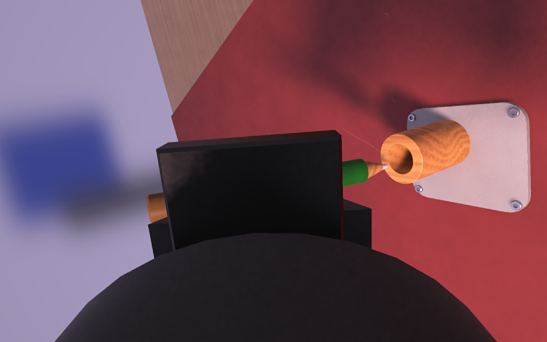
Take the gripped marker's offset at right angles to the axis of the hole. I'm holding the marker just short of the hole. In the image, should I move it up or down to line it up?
up

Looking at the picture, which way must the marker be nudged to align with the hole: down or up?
Up

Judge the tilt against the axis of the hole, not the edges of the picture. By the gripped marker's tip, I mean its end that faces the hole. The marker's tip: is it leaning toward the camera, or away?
toward

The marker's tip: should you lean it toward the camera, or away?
away

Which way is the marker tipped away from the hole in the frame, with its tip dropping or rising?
dropping

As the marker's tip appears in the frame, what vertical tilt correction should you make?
Tip tilted up

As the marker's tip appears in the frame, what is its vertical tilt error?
Tip tilted down

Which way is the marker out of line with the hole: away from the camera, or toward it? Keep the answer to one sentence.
It is out of line away from the camera.

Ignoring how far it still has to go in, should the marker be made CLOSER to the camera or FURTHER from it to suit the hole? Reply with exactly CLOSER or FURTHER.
CLOSER
